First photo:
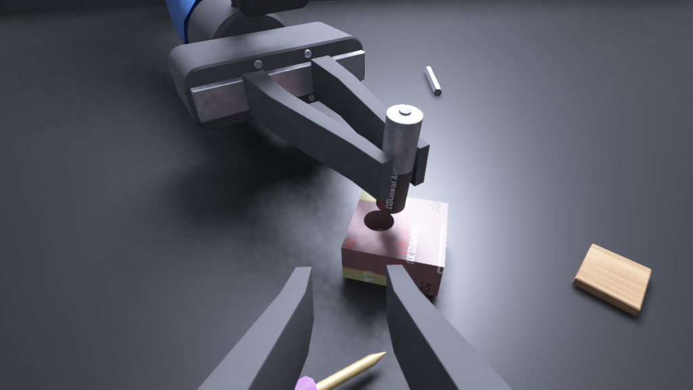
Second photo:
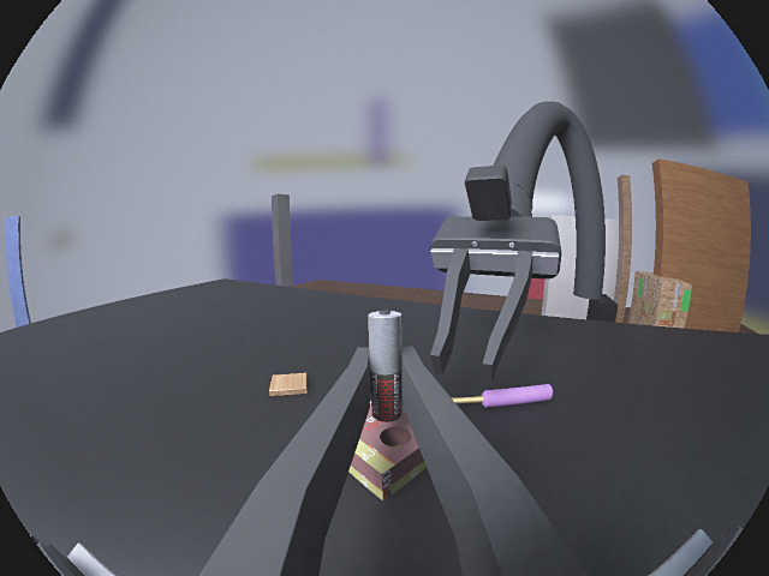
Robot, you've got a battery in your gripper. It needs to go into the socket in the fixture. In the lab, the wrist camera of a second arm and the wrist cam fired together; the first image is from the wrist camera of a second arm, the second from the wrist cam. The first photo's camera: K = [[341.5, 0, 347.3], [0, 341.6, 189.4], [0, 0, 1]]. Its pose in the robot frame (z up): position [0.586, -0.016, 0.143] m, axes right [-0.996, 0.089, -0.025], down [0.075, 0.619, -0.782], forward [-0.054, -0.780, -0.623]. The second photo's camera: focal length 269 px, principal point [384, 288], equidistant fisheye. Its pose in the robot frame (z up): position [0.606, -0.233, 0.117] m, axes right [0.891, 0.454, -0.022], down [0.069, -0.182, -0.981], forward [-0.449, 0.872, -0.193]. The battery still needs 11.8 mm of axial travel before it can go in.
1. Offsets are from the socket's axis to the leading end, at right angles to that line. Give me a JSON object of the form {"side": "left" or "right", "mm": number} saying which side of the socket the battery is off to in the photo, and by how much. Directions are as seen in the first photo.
{"side": "right", "mm": 5}
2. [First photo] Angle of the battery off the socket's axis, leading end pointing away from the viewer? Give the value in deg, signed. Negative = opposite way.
4
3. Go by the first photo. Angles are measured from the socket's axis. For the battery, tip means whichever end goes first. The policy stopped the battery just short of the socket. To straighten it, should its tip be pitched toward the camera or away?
Its tip should be pitched toward the camera.
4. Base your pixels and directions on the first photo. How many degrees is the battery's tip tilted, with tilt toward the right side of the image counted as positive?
-3°
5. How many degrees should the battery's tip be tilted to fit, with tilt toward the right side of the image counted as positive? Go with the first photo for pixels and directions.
3°
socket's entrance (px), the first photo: [378, 220]
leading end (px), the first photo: [390, 203]
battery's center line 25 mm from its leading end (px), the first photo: [396, 163]
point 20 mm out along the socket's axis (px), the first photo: [380, 189]
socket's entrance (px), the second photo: [395, 436]
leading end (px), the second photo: [386, 414]
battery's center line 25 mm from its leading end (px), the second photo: [385, 368]
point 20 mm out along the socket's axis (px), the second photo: [395, 405]
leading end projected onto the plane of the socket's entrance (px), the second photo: [387, 432]
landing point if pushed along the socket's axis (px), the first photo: [389, 221]
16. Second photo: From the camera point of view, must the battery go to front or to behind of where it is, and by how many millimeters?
To front, 3 mm
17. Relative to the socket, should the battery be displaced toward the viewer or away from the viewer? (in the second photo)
Toward the viewer
